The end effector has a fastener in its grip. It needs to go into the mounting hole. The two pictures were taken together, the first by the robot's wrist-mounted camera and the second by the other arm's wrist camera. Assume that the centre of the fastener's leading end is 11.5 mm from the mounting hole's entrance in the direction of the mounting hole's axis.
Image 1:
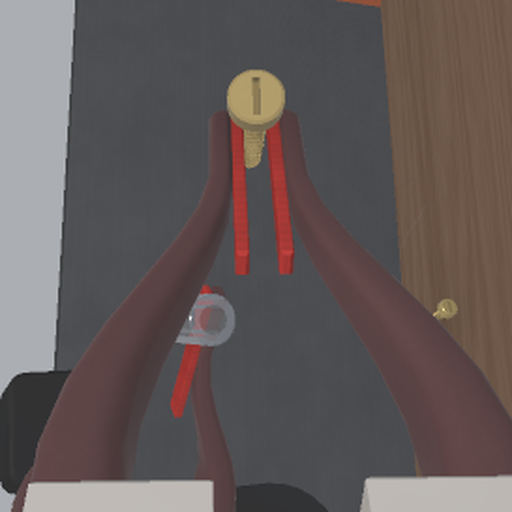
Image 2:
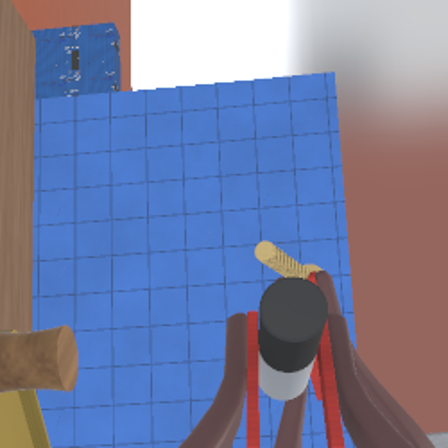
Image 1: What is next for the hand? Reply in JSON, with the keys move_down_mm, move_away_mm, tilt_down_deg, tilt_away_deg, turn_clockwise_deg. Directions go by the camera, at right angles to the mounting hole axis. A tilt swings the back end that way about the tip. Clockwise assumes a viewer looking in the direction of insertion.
{"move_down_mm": 30.9, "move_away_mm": -9.3, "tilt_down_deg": 10, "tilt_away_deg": 22, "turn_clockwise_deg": 0}
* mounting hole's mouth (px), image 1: (213, 319)
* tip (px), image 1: (248, 156)
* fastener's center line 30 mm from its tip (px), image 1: (255, 107)
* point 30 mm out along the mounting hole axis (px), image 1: (280, 321)
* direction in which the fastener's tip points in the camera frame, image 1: [-0.01, 0.33, 0.94]
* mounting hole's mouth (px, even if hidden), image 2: (282, 375)
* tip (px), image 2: (264, 250)
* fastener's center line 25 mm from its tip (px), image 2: (300, 275)
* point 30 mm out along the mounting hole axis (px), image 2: (278, 405)
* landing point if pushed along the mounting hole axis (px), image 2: (264, 229)
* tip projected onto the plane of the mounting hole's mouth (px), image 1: (226, 165)
